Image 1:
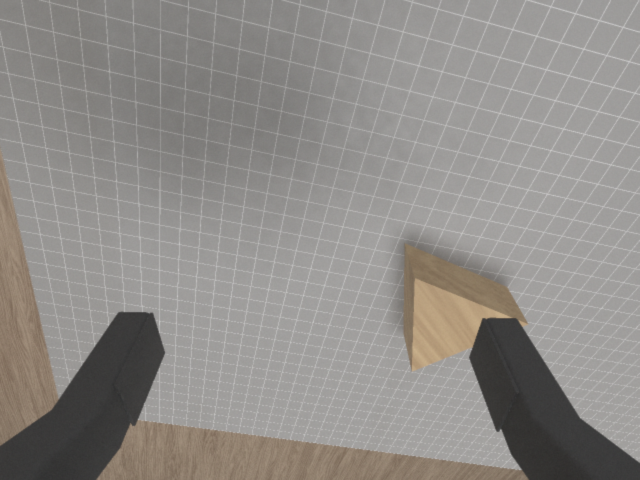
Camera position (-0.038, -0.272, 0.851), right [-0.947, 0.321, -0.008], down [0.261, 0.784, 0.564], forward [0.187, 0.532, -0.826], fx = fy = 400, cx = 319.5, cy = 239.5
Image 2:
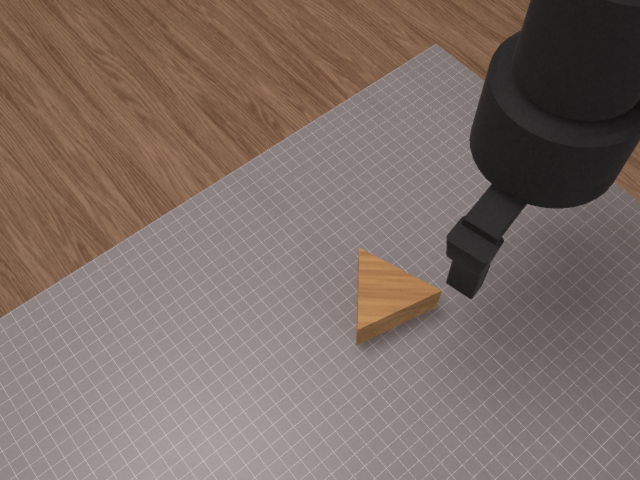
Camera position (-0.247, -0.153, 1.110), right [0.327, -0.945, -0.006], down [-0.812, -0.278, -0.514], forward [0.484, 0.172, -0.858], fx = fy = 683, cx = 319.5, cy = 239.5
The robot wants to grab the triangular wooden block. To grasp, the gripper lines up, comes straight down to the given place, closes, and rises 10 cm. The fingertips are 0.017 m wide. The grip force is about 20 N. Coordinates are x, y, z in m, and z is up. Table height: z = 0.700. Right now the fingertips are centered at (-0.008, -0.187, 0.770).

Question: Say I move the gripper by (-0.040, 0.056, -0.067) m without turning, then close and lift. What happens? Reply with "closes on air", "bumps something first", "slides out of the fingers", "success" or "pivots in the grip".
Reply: success

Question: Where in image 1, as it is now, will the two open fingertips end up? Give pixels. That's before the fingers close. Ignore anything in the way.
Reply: (338, 287) and (527, 290)

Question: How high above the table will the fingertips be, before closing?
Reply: 0.002 m

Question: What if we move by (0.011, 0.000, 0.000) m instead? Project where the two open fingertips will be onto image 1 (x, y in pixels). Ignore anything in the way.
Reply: (128, 340) and (439, 345)

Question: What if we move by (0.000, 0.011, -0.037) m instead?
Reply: (207, 278) and (448, 282)

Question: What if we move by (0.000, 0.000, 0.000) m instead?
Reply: (159, 333) and (474, 338)
